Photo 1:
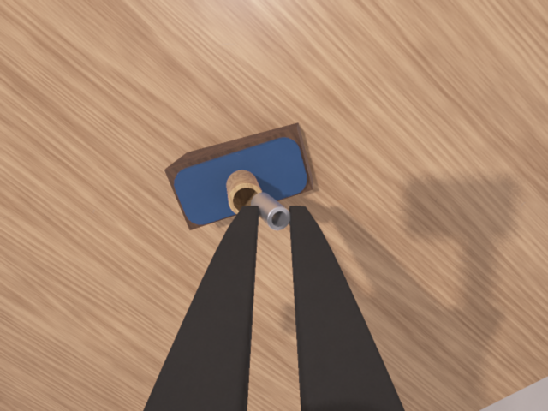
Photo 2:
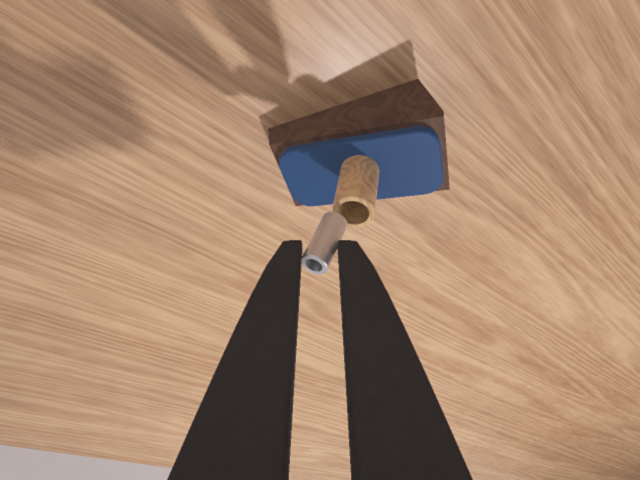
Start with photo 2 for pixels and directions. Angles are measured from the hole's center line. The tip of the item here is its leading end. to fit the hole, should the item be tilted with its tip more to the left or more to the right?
left
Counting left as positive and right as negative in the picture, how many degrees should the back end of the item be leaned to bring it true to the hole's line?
-11°
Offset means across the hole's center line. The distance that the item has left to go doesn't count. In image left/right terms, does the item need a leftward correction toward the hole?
No
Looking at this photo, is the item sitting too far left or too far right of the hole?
It's sitting too far left.
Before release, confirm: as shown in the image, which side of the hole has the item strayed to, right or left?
Left
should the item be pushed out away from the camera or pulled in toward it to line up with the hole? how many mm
pulled in toward the camera, 1 mm
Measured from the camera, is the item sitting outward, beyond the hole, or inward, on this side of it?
Outward
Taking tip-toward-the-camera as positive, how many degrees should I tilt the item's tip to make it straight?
-2 degrees
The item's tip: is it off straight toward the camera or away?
Toward, by 2°.
